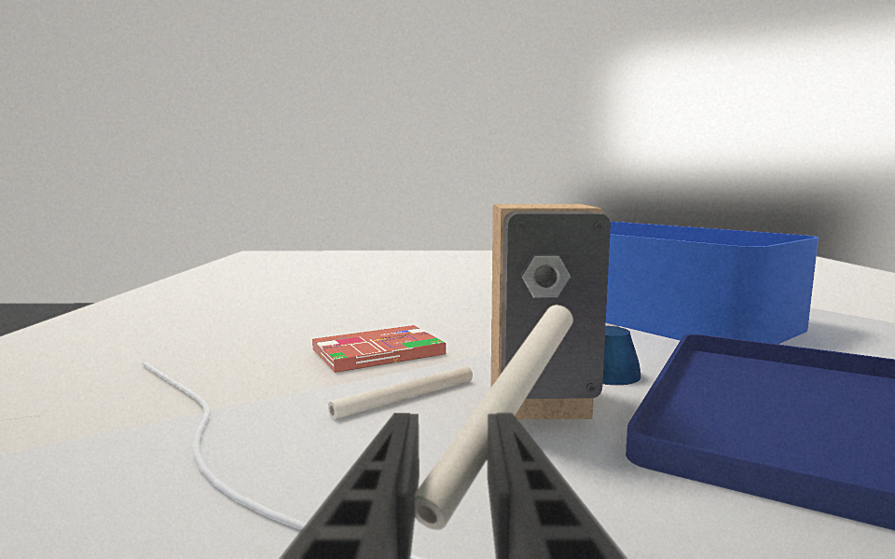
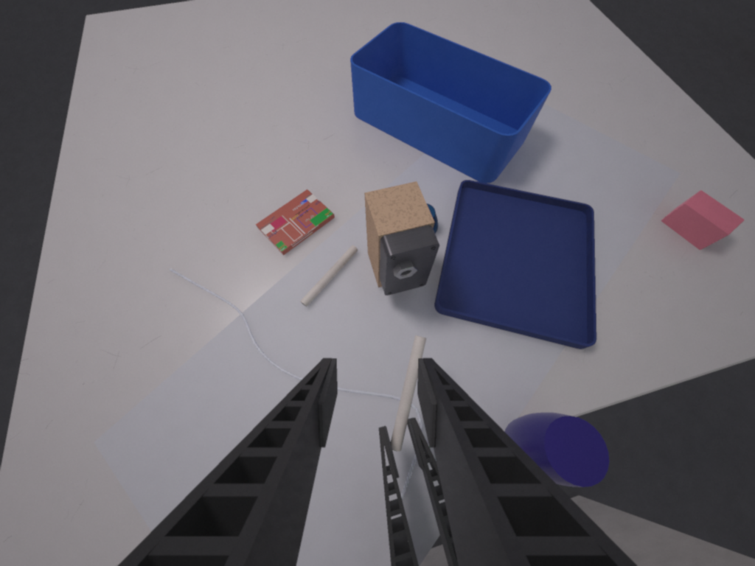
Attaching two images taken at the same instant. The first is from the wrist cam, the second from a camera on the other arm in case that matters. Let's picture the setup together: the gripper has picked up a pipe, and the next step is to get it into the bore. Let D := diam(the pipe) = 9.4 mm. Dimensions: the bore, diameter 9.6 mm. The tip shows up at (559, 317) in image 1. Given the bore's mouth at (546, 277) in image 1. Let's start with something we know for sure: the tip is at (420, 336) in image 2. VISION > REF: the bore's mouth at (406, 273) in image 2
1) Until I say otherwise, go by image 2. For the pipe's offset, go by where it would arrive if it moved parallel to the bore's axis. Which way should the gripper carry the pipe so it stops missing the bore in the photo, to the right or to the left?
It should carry it to the right.
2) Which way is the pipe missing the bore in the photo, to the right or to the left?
It's missing it to the left.
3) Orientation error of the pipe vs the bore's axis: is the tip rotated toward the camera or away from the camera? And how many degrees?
toward, 12 deg
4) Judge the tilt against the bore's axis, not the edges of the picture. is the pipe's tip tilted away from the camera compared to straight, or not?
no
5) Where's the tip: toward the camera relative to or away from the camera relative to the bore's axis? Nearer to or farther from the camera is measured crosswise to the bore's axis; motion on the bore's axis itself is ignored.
away
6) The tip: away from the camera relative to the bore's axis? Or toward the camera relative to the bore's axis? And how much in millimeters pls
away, 2.7 mm
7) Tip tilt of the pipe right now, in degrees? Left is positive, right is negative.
-32°
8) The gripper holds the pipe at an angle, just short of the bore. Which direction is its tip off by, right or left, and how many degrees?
Right, 32 degrees
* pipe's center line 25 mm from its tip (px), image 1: (532, 357)
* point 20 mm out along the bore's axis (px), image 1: (555, 286)
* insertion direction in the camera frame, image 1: [-0.01, -0.18, 0.98]
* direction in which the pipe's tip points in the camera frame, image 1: [0.47, -0.43, 0.77]
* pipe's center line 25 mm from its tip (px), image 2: (413, 367)
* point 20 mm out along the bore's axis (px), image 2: (413, 293)
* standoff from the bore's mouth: 55.3 mm
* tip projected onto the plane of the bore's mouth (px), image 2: (400, 276)
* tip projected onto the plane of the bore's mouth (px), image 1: (534, 286)
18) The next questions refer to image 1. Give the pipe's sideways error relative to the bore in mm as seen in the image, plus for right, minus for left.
-5.4 mm
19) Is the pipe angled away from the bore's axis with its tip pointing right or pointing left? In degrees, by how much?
right, 29 deg
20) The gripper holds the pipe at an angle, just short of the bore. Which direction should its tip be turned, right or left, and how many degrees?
Left, 29 degrees
